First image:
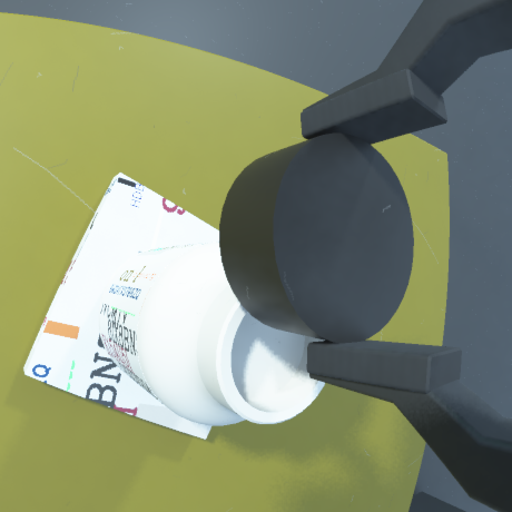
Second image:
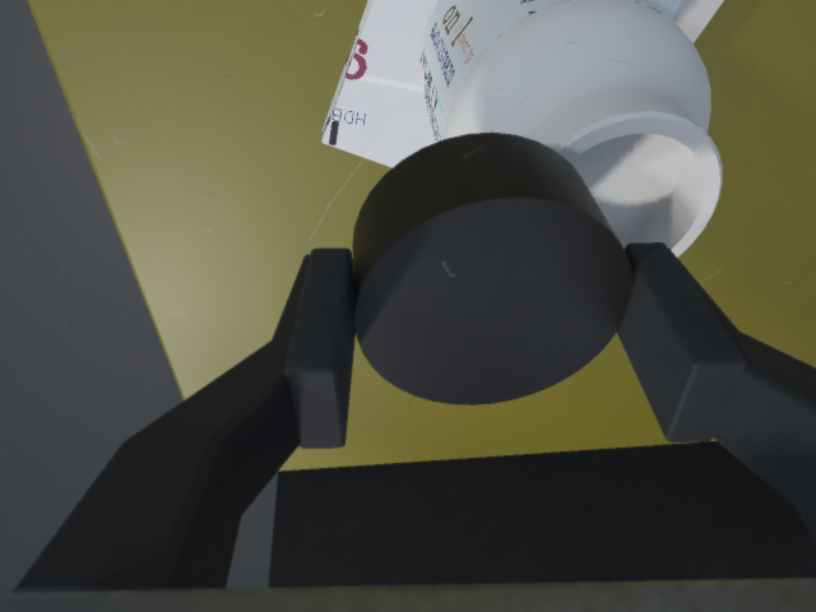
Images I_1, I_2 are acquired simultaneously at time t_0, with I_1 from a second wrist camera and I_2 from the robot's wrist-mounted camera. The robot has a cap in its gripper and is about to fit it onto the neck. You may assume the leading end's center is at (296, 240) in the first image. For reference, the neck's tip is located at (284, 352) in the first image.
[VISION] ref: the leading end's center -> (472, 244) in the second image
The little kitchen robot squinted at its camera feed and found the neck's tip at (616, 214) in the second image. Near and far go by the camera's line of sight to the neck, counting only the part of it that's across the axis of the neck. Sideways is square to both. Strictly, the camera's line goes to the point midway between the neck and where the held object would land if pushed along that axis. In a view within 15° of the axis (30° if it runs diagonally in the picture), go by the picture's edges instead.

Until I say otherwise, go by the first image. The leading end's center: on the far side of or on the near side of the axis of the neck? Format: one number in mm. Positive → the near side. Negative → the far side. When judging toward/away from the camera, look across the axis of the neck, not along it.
4.5
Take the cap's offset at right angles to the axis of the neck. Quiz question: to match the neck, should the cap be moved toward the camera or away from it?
Away from it
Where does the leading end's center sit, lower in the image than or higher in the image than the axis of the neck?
higher
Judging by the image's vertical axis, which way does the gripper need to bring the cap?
Down
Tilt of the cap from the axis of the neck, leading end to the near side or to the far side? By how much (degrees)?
0.0°
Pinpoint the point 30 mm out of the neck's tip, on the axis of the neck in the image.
(363, 375)
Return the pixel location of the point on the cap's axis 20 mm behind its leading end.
(351, 237)
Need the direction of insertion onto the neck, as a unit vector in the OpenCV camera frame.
[-0.41, -0.08, 0.91]
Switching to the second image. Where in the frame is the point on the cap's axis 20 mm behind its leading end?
(491, 311)
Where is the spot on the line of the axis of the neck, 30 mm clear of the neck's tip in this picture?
(676, 310)
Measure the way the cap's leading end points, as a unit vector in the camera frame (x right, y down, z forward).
[-0.09, -0.68, 0.73]
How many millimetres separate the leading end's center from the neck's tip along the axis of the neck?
5.1 mm
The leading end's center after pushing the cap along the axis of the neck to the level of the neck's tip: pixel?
(468, 230)
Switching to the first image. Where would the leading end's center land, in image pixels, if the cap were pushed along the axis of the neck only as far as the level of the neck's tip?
(284, 241)
